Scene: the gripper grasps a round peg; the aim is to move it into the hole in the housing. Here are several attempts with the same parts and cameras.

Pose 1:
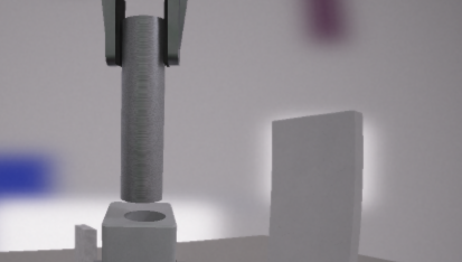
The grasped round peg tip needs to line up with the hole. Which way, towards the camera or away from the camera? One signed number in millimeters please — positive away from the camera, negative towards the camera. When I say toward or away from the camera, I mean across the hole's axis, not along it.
0.5
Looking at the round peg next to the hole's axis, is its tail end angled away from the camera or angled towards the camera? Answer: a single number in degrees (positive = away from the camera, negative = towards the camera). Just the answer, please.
0
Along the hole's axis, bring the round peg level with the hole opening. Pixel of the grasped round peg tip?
(141, 216)

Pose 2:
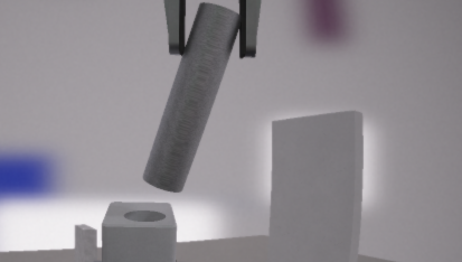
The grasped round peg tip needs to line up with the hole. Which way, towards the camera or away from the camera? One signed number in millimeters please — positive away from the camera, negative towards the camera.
0.9
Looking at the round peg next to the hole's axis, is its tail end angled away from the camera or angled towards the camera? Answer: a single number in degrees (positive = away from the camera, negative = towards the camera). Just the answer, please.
-7
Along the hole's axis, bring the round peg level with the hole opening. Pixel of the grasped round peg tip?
(161, 216)

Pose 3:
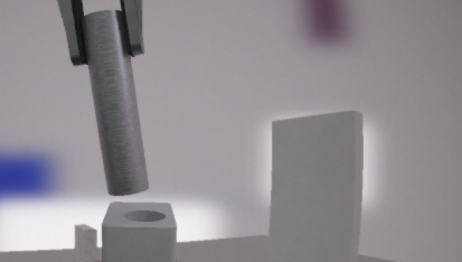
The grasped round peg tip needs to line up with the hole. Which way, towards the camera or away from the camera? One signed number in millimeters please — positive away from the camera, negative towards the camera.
-2.2
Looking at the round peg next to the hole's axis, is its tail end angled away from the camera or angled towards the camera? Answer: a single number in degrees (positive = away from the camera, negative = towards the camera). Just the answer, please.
-2
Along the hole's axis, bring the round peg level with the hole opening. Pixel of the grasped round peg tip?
(128, 214)

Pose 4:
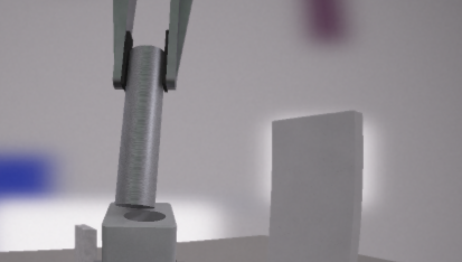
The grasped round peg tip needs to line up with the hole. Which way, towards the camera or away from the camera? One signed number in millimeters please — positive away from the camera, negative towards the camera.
-4.2
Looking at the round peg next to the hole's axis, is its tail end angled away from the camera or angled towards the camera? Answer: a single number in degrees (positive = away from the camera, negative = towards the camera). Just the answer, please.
20
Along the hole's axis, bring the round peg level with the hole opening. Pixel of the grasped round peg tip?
(134, 213)
